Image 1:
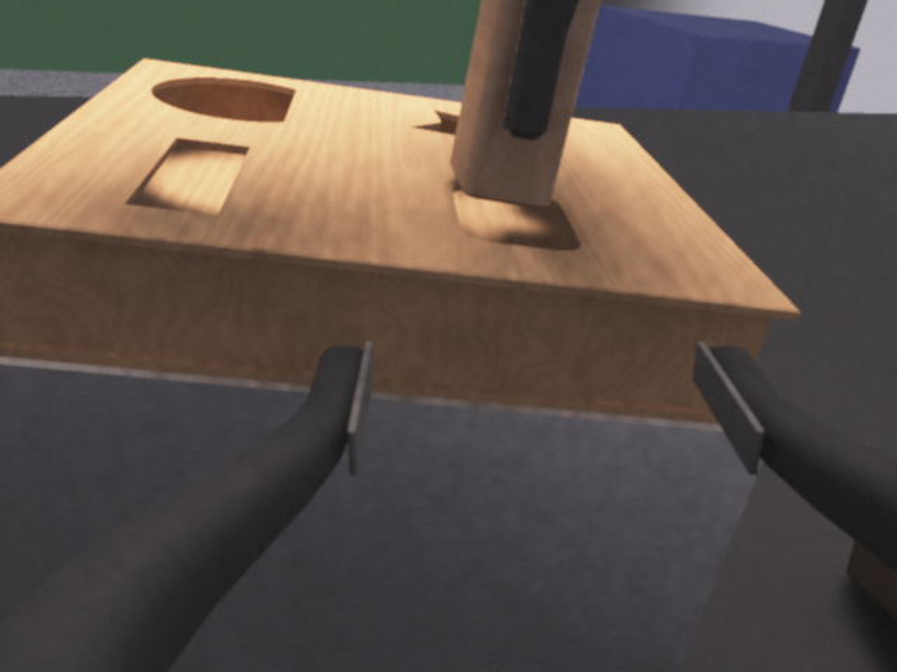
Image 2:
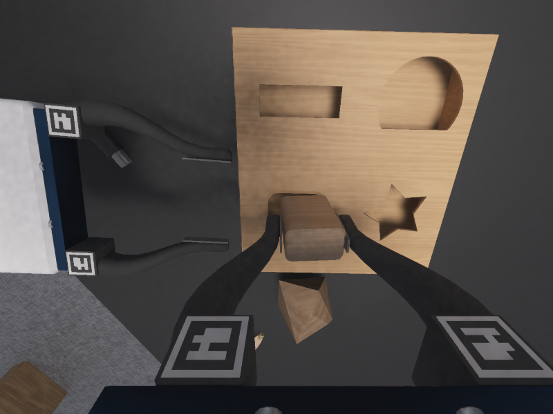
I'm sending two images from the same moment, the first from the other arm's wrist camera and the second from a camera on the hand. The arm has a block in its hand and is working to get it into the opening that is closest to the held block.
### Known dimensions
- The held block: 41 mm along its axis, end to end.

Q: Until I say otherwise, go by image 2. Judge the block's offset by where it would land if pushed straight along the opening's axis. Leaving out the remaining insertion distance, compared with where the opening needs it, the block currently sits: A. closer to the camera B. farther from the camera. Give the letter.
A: A
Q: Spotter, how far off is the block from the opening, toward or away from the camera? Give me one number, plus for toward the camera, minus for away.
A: +3 mm
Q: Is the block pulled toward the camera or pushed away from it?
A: pulled
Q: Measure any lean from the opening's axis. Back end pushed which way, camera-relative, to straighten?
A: Toward the camera.
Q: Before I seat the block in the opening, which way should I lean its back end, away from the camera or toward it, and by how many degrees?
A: Toward the camera, by 3 degrees.
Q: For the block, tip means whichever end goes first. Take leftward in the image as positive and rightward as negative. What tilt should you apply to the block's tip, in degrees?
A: -3°
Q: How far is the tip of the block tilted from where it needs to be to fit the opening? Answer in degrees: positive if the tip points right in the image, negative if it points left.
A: -3°
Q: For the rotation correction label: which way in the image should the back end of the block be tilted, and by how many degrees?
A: Left, 3°
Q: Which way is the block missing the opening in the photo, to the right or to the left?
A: It's missing it to the right.
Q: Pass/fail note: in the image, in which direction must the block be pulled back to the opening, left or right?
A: Left
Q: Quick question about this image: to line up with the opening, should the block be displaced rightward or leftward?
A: It should be displaced leftward.
